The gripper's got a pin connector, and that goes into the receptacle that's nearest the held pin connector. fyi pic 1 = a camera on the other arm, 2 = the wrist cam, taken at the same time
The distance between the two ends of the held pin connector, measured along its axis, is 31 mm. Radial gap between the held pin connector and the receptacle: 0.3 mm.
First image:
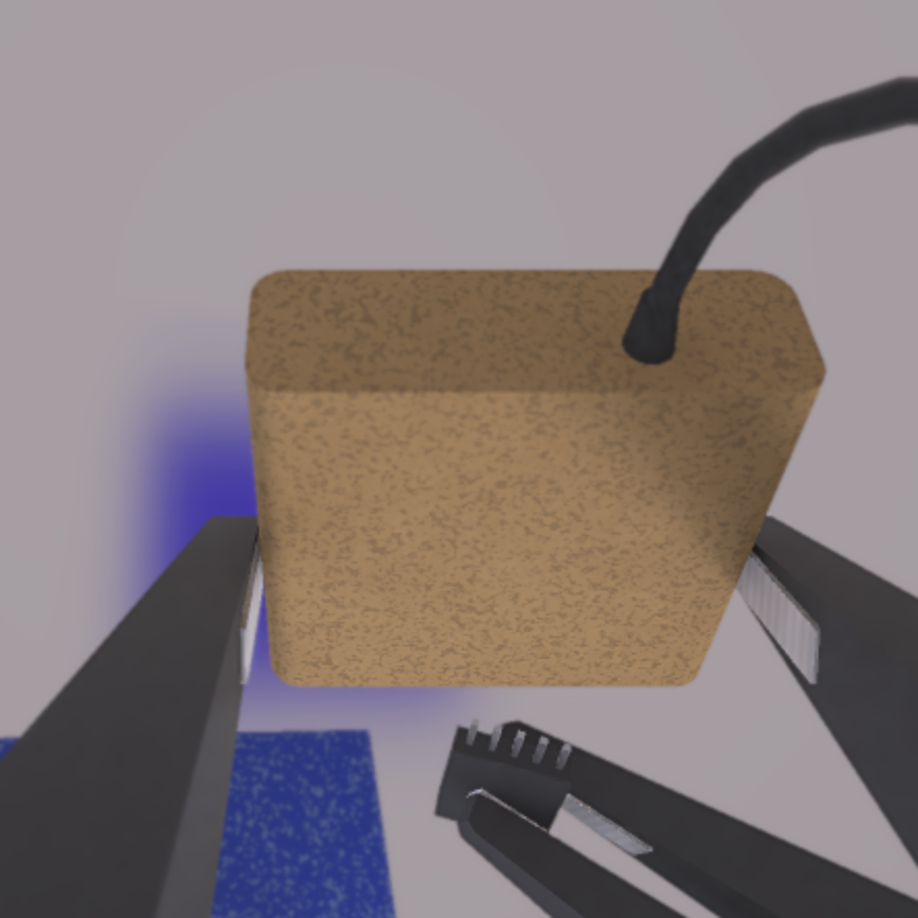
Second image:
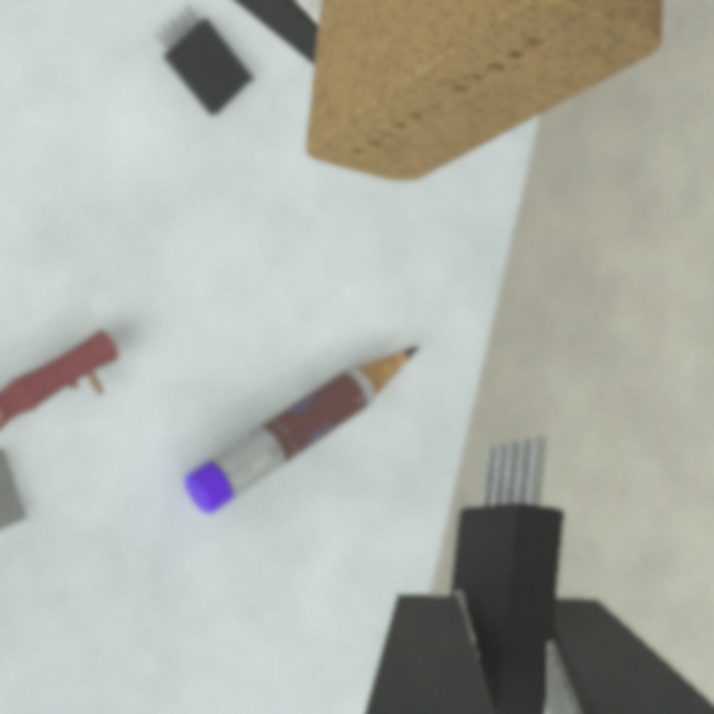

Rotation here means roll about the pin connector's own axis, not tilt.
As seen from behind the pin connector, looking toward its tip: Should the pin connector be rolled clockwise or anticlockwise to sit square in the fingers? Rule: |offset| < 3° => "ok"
anticlockwise

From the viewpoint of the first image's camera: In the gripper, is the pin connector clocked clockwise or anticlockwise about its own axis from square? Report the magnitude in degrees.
11° anticlockwise

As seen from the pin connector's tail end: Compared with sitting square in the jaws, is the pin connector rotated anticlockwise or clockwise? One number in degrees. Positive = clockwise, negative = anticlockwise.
11
